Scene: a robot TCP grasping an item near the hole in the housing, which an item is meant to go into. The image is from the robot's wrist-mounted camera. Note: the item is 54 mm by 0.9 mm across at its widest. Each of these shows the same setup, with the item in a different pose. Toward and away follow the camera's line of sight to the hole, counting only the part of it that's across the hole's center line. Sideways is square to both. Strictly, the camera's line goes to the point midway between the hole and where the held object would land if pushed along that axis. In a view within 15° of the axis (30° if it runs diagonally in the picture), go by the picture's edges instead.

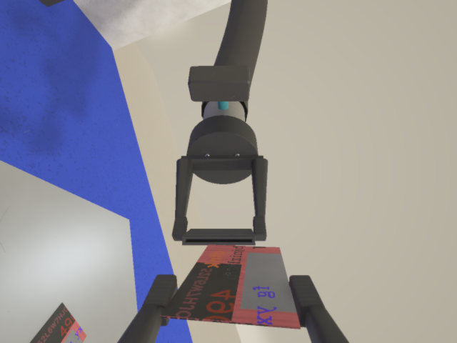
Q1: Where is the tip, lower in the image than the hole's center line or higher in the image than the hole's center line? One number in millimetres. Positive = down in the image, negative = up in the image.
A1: 1
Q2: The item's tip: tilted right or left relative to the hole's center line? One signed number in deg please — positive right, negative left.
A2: 7
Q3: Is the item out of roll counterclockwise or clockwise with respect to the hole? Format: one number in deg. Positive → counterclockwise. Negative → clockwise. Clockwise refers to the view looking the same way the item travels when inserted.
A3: 0
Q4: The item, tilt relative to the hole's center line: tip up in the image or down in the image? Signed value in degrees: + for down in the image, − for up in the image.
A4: -6

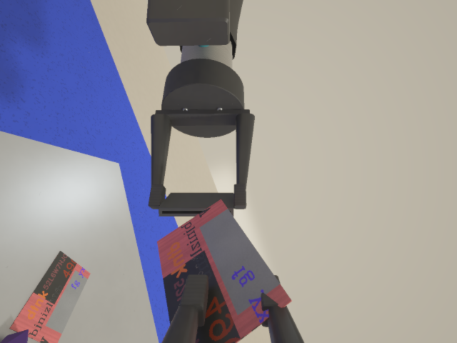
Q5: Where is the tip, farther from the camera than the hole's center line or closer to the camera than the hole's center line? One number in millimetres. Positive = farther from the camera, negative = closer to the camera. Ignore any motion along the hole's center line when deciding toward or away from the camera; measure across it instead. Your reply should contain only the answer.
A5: -1
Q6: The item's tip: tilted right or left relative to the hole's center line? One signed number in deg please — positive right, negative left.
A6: -25
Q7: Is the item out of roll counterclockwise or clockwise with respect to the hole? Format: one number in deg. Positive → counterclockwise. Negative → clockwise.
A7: 28
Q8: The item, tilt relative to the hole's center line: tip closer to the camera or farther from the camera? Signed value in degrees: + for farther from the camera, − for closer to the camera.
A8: -1

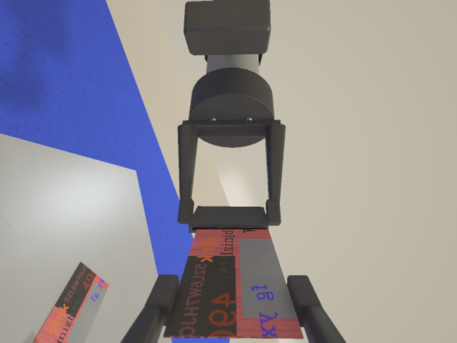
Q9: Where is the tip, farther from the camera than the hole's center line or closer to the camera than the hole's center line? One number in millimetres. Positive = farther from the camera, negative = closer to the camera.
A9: 0
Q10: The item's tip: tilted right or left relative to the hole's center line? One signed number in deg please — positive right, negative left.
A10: -2
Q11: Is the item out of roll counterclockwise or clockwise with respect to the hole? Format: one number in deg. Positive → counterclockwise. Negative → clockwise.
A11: 0
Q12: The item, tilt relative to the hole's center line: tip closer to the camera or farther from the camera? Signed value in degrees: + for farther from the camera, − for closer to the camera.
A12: -1

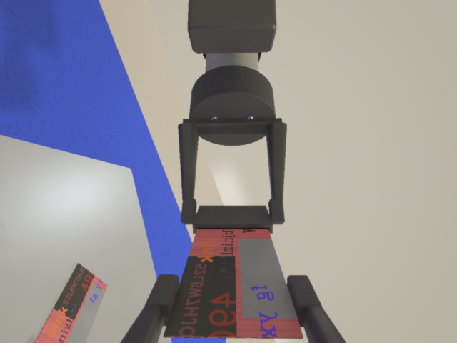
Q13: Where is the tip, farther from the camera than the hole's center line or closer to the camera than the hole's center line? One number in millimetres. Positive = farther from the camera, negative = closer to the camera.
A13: 0
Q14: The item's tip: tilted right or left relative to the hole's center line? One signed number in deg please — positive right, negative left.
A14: 0
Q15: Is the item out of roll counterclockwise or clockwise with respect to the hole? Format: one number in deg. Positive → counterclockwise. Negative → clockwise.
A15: 0
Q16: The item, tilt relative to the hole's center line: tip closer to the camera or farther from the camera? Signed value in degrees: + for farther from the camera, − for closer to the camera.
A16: 0

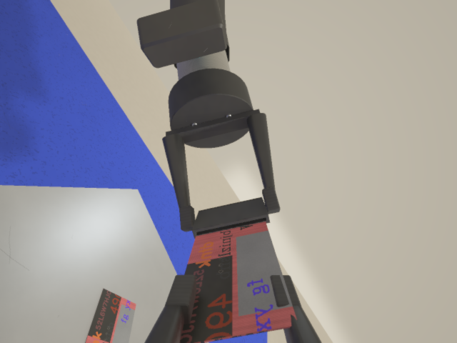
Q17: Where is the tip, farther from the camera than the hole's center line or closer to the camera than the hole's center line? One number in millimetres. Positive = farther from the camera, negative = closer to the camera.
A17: 0
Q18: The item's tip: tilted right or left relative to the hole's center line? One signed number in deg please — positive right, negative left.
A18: 0
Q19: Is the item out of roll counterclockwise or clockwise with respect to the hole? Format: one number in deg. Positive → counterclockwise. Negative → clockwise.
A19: 0
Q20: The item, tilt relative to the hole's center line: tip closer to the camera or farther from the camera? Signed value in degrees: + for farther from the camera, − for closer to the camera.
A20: 0
